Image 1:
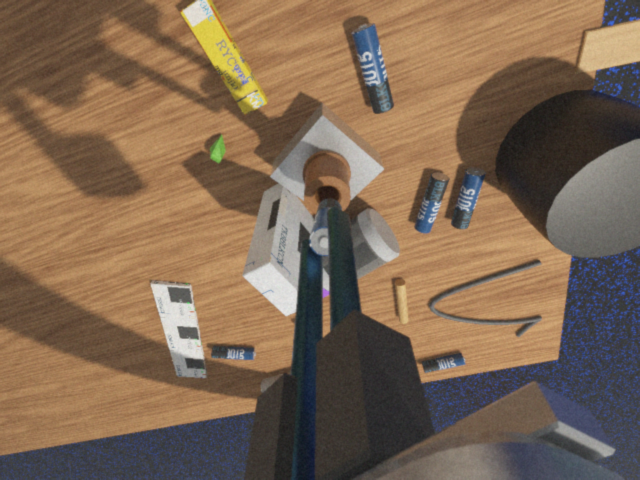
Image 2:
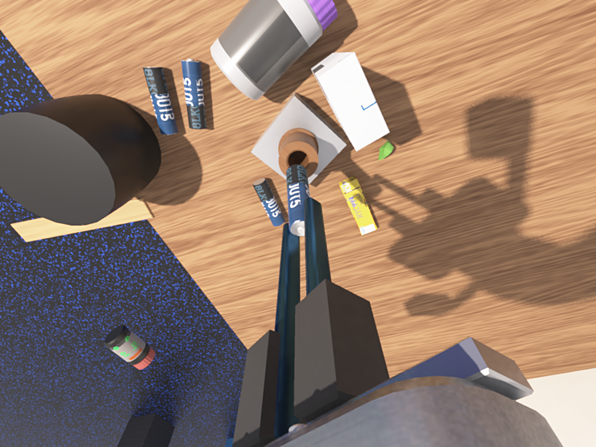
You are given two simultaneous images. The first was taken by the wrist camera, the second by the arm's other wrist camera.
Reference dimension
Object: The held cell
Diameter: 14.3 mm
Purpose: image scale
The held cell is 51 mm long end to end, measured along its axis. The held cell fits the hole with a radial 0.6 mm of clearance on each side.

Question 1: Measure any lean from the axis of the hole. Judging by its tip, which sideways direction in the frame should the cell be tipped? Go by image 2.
Right
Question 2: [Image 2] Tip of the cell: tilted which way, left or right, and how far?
4° to the left
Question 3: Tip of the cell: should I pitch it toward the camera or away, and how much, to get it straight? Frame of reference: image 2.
Away, 17°
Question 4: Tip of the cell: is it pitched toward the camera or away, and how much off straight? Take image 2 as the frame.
Toward, 17°
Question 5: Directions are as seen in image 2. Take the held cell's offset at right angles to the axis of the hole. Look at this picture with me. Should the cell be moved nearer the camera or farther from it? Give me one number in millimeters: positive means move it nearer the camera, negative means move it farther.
+1.8 mm
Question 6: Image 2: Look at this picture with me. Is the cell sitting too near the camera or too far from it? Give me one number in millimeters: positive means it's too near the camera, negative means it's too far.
-1.8 mm
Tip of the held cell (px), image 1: (329, 210)
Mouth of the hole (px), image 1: (327, 197)
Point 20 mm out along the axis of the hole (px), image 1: (327, 215)
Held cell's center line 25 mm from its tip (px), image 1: (327, 223)
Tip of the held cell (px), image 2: (296, 172)
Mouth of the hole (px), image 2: (298, 161)
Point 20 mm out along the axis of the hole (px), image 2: (298, 171)
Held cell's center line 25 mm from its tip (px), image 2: (298, 198)
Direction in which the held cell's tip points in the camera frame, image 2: [-0.06, -0.76, 0.65]
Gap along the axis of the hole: 17.0 mm
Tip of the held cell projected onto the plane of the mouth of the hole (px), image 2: (296, 163)
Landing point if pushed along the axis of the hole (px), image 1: (329, 194)
